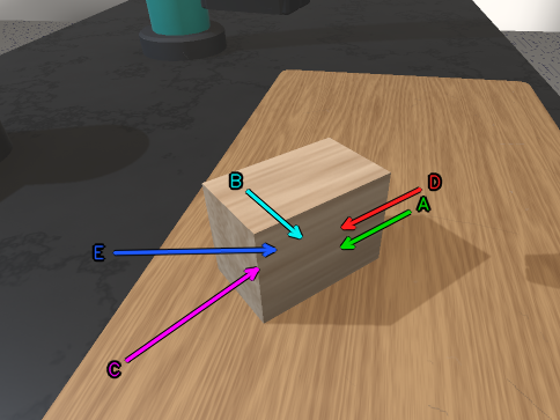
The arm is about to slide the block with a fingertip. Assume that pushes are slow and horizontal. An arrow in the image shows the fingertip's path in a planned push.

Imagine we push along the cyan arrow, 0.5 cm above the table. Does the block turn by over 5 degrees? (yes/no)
yes
